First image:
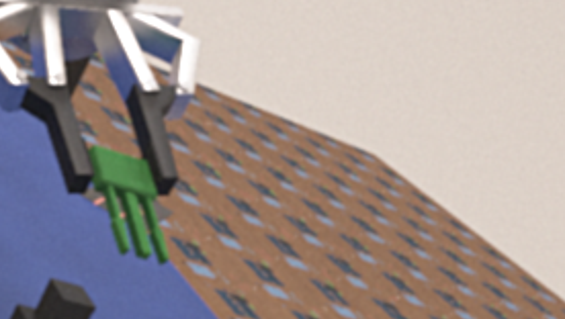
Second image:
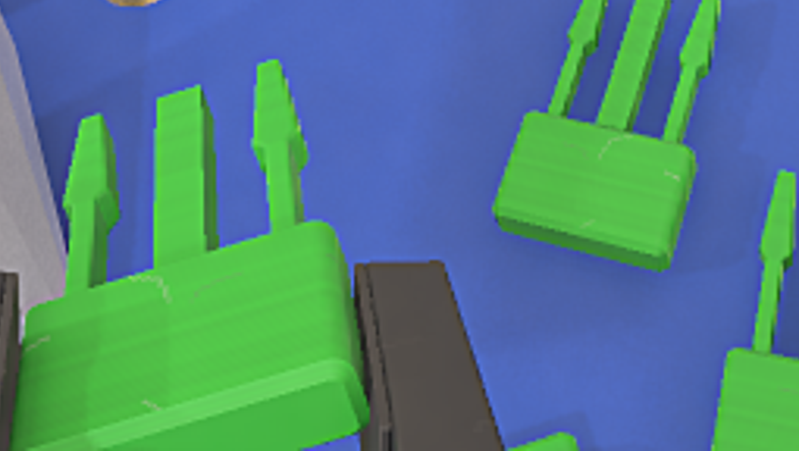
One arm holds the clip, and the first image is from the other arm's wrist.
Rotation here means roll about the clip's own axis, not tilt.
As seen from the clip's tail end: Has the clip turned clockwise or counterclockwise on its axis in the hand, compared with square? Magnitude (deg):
Counterclockwise, 18 degrees

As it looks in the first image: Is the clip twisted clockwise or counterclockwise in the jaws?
Clockwise

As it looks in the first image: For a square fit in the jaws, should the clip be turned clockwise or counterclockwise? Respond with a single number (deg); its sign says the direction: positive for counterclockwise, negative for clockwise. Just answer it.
18

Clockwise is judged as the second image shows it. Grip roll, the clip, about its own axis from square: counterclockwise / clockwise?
Counterclockwise

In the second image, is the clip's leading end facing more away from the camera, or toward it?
Away
